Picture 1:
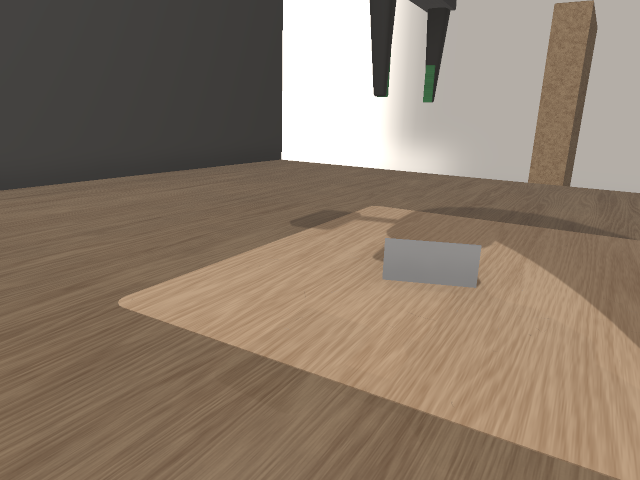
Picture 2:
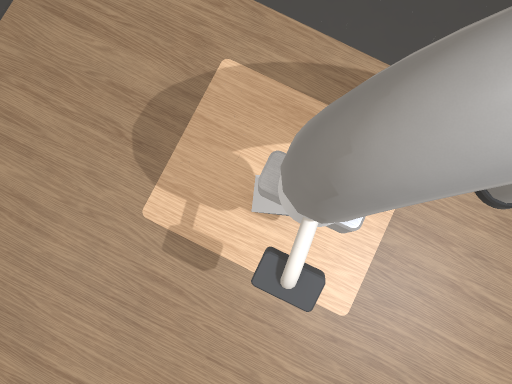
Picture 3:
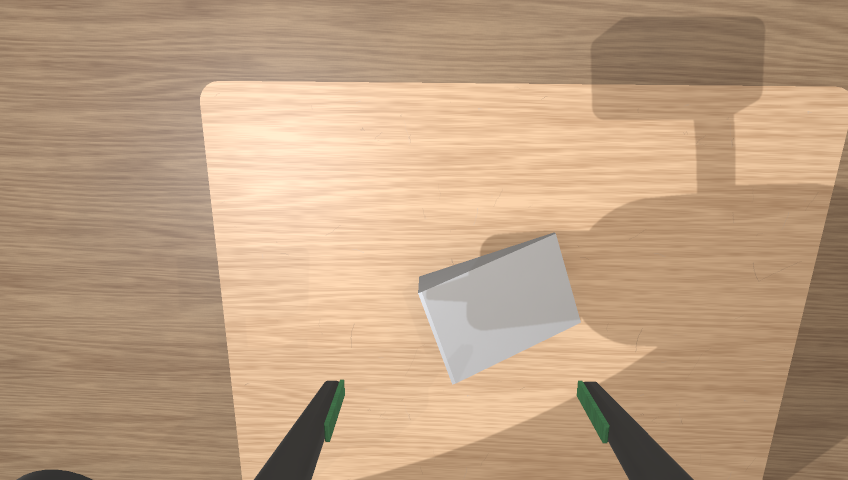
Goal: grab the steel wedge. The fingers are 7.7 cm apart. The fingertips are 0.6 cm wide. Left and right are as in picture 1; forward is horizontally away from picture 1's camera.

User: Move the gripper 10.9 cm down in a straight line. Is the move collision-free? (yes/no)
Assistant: no
